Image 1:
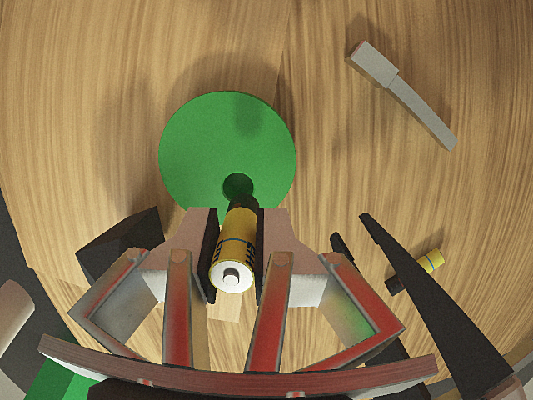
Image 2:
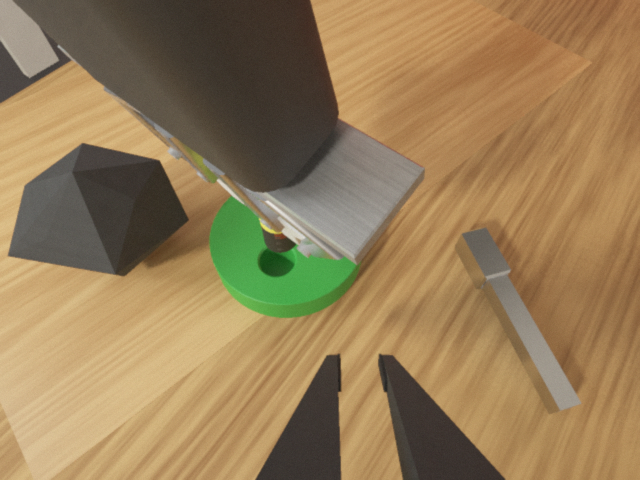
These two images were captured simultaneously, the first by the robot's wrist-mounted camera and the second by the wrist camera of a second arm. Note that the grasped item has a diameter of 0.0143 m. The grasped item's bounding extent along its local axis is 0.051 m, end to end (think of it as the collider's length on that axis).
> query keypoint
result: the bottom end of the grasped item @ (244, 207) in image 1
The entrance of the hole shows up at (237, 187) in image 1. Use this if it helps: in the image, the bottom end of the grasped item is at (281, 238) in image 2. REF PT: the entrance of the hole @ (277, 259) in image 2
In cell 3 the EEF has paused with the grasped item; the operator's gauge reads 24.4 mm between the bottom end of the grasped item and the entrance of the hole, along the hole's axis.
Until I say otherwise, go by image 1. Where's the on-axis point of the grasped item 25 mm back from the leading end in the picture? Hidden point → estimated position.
(238, 235)
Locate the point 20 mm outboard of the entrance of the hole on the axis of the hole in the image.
(233, 203)
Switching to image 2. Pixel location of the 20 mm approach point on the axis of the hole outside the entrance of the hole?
(273, 237)
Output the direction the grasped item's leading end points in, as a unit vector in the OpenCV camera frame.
[0.01, 0.53, 0.85]
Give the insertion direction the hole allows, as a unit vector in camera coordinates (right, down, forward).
[0.01, 0.53, 0.85]
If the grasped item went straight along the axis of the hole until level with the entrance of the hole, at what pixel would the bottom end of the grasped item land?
(285, 266)
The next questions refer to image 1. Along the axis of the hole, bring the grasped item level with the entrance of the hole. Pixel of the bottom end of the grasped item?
(247, 187)
